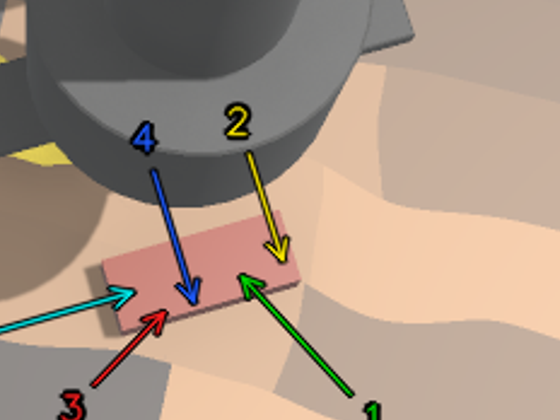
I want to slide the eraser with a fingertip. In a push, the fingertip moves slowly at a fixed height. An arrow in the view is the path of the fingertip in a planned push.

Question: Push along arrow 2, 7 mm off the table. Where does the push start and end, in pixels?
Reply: From (248, 153) to (282, 259)

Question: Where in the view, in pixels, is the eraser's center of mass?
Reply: (199, 273)

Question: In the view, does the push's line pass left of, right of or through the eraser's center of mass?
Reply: Right of it

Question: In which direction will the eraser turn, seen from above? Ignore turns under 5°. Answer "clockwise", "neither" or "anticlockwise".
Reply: clockwise
